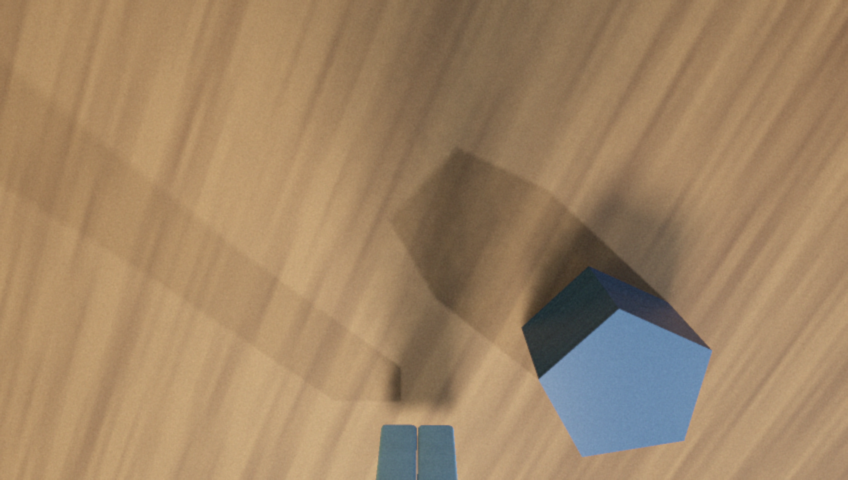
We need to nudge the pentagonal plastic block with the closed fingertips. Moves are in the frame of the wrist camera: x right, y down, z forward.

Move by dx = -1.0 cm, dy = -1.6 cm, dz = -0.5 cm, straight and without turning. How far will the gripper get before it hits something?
All the way

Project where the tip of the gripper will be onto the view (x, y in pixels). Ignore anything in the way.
(374, 382)

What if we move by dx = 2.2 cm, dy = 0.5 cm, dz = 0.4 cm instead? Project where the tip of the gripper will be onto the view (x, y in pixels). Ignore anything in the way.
(501, 454)

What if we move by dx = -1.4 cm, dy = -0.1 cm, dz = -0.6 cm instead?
(357, 447)
